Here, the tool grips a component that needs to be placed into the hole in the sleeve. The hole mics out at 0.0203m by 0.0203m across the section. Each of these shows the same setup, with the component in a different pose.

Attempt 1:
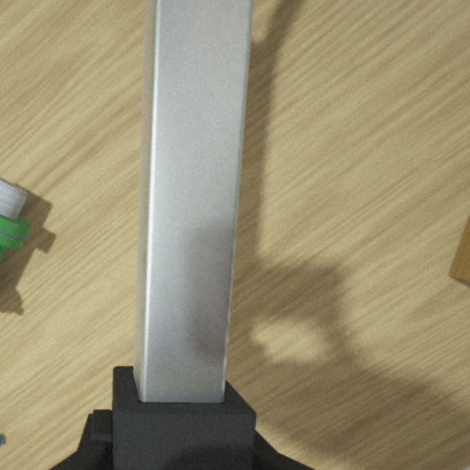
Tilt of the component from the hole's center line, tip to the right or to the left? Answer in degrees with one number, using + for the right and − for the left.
0
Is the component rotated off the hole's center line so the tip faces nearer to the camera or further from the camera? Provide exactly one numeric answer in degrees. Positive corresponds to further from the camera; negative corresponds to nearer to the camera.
0
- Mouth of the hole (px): (174, 386)
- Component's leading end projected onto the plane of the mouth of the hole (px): (174, 386)

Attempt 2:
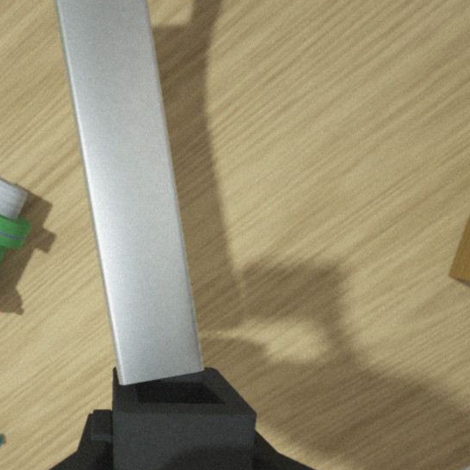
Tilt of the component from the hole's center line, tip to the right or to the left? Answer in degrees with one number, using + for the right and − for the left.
11
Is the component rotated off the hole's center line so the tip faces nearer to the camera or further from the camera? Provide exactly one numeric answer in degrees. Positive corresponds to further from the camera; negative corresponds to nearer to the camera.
-3
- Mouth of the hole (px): (174, 386)
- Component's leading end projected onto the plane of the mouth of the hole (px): (155, 386)

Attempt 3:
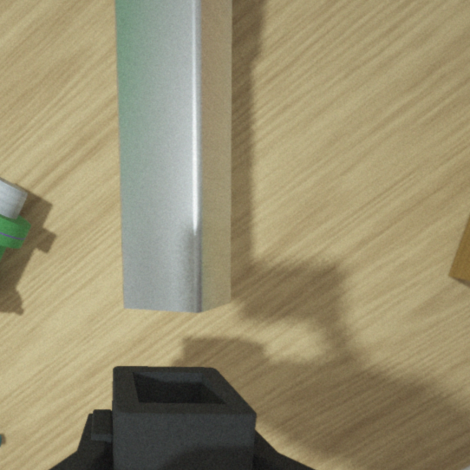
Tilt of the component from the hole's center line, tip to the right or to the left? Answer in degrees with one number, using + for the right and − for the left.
4
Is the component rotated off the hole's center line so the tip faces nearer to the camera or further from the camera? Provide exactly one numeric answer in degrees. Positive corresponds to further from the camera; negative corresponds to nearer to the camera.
-1
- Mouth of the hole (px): (174, 386)
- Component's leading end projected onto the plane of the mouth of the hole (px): (173, 388)

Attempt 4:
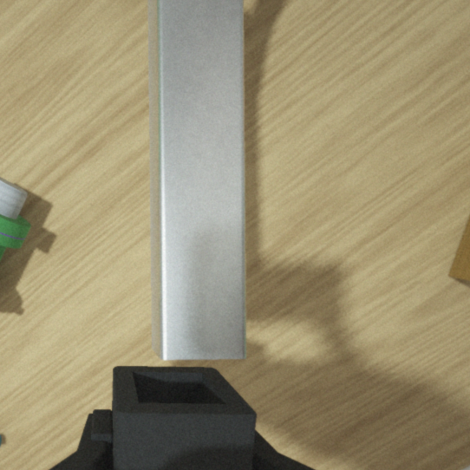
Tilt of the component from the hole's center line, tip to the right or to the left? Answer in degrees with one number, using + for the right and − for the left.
4
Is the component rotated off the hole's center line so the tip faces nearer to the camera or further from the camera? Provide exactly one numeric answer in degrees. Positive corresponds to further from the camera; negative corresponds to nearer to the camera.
-8
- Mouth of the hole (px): (174, 386)
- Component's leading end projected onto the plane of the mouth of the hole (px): (192, 386)

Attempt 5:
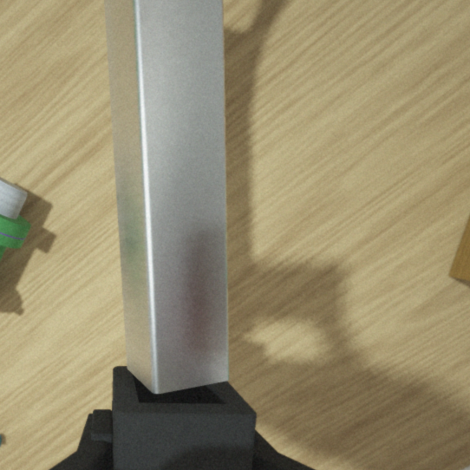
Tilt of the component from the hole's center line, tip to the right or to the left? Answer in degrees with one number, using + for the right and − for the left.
5
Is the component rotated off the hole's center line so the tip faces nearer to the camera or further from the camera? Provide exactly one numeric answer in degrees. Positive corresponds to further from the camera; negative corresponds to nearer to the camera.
1
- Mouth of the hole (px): (174, 386)
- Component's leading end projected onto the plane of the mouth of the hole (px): (174, 386)
